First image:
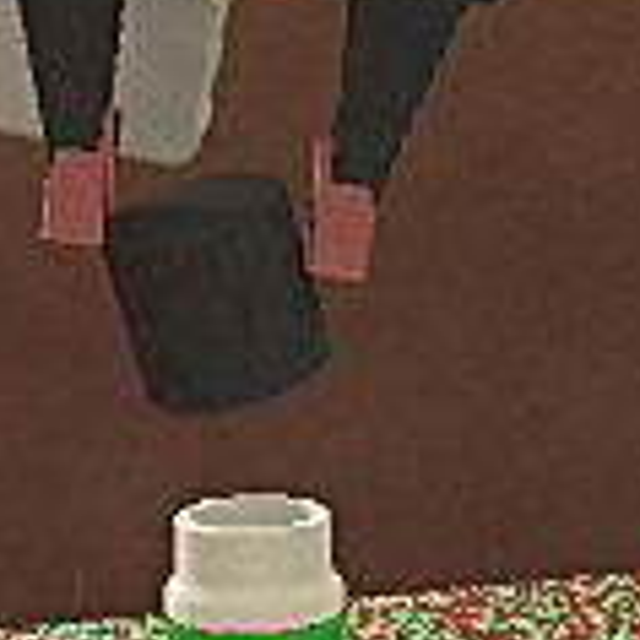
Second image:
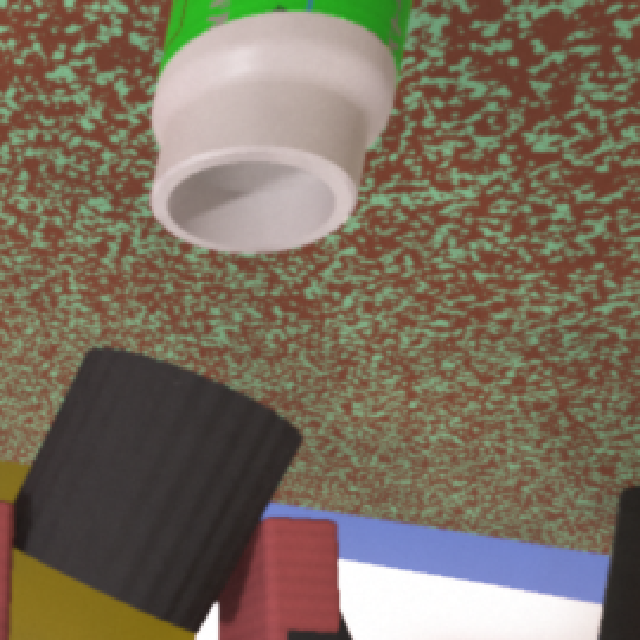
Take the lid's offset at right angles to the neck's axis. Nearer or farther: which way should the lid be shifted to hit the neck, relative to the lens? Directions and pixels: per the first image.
Farther
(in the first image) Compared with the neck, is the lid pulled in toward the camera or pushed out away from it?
Pulled in
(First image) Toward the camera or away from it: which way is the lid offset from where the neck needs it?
Toward
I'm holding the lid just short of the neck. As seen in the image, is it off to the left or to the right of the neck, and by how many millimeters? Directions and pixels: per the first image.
To the left, 1.5 mm
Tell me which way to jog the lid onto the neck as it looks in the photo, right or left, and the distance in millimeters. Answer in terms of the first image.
Right, 1.5 millimeters
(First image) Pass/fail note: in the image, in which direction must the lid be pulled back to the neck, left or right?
Right
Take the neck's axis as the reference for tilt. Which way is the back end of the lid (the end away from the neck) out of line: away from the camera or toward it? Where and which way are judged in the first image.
Toward it
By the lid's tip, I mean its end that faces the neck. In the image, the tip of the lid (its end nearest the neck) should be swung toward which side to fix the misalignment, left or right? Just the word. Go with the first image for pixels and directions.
left
